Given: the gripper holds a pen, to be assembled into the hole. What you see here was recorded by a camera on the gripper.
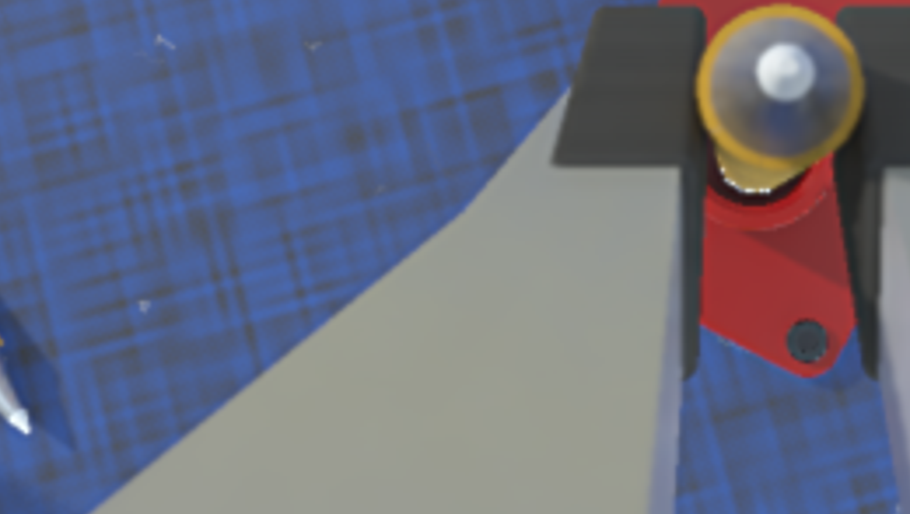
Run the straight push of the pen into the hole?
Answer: Yes. It's lined up and straight, so guide it straight in.
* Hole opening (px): (754, 143)
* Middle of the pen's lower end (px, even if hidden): (755, 155)
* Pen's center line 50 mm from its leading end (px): (761, 139)
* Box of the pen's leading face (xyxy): [726, 127, 784, 184]
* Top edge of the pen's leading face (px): (755, 127)
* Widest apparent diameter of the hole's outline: 125 px
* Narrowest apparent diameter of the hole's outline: 124 px
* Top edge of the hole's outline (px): (754, 81)
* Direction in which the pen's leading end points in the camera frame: [0.00, 0.11, 0.99]
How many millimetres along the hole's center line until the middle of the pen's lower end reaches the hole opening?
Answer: Hard to tell from nearly end-on: probably 0 to 15 mm. A look from the side would settle it.
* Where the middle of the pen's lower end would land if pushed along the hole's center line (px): (754, 158)
